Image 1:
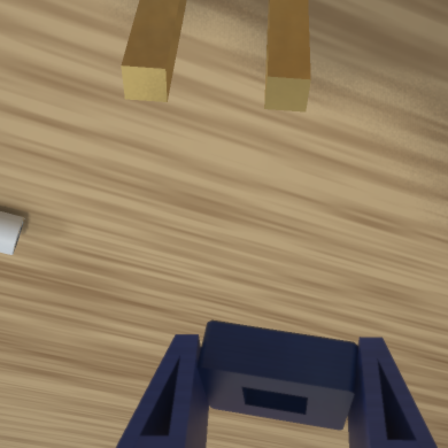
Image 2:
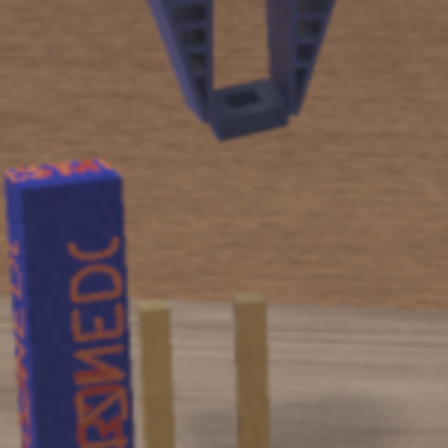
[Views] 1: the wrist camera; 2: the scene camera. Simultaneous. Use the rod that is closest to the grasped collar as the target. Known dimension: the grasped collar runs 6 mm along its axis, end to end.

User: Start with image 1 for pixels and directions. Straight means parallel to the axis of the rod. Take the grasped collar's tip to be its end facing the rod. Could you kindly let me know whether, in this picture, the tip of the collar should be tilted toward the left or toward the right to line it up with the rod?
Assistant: The tip should be tilted toward the left.
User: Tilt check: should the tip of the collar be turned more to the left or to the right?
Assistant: left
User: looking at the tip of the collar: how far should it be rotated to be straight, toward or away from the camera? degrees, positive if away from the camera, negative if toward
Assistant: +8°
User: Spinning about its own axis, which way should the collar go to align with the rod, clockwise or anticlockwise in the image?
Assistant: It should go clockwise.
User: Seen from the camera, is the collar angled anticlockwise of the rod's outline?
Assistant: Yes
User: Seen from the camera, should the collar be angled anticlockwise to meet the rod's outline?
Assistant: No
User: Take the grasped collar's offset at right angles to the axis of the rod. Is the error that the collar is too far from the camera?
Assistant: Yes
